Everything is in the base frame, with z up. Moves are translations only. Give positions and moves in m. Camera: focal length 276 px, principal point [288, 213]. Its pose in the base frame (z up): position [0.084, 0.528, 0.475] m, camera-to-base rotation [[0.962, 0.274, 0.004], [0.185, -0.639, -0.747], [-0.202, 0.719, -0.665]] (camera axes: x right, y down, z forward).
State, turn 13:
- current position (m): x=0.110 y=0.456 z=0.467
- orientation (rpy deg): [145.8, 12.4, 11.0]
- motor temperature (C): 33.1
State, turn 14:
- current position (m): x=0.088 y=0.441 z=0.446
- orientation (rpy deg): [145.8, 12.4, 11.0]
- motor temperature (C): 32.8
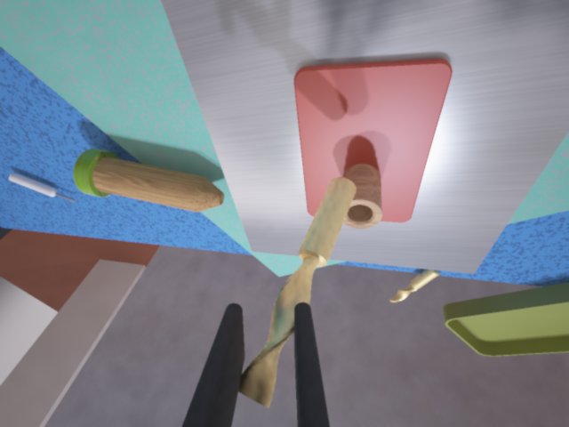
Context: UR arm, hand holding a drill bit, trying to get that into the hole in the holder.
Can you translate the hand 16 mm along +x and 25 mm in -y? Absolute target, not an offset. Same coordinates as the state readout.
x=0.104 y=0.416 z=0.446

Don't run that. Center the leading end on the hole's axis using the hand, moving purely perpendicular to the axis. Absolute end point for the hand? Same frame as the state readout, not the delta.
x=0.101 y=0.424 z=0.446
